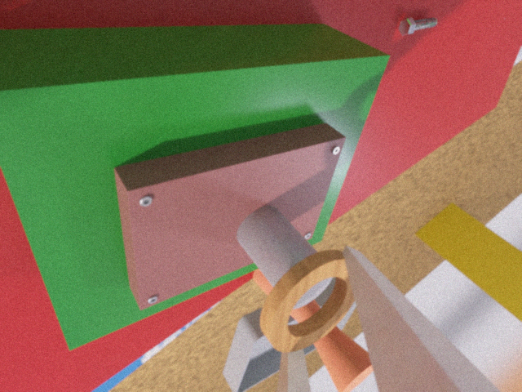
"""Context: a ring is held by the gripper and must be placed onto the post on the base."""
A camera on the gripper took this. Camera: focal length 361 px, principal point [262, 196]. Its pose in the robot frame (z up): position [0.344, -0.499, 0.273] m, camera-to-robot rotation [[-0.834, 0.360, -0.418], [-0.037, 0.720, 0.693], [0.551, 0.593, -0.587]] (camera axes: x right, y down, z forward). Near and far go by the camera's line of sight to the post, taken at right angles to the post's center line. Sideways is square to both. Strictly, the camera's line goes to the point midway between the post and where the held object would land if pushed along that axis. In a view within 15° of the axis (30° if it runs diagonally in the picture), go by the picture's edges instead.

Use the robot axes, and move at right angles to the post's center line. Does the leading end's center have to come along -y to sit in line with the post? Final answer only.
no
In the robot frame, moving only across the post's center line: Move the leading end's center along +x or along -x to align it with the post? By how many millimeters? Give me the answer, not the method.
-x, 10 mm
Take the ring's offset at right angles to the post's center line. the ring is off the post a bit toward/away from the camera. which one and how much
toward, 16 mm
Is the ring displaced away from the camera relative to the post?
No
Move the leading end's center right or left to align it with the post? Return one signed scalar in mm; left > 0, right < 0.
-3
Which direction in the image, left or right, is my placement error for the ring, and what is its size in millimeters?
Left, 3 mm
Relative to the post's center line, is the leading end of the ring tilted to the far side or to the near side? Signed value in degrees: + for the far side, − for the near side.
10
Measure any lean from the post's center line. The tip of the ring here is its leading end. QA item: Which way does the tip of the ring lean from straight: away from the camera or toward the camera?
The tip leans 10° away from the camera.
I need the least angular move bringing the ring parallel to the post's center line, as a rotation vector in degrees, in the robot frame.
[-10, -1, 0]
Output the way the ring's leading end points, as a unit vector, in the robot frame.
[-0.02, 0.18, -0.98]
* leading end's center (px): [307, 296]
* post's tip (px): [311, 288]
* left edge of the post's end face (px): [289, 307]
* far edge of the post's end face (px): [317, 296]
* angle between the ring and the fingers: 33°
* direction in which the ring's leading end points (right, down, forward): [-0.53, -0.47, 0.71]
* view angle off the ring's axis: 60°
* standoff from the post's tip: 7 mm
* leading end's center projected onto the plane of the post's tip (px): [295, 281]
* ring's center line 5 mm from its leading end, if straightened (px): [316, 306]
